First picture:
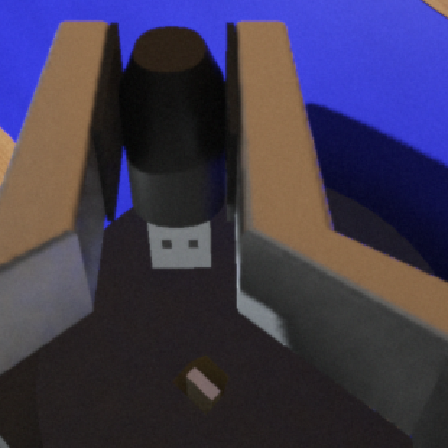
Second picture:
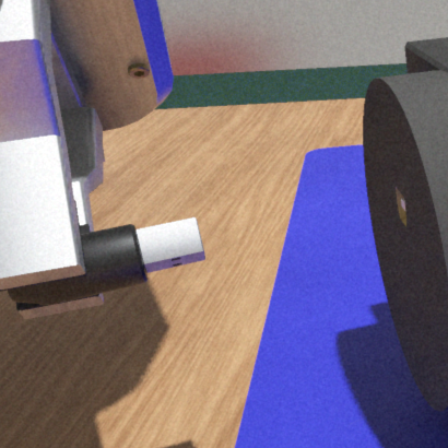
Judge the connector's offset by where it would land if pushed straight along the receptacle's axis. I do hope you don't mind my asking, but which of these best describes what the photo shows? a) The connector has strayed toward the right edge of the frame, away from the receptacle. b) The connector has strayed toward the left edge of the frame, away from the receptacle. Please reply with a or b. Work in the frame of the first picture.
b
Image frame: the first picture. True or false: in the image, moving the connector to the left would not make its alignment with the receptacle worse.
False
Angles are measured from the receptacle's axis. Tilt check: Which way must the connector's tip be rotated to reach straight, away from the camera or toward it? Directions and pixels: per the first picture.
The tip must be rotated 3° away from the camera.
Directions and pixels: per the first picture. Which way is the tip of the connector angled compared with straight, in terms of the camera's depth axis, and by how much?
Toward the camera, 3°
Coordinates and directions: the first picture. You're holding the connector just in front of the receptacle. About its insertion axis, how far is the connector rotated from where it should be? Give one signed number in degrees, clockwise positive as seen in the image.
-42°
